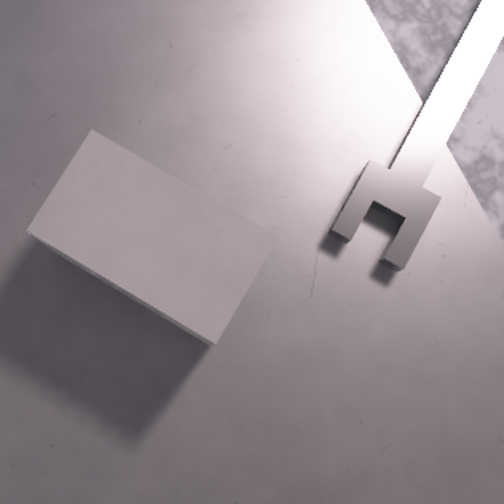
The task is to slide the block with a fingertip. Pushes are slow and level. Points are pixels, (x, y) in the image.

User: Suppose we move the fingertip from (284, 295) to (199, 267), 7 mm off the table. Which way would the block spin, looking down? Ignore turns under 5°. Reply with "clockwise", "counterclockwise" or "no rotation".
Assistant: no rotation
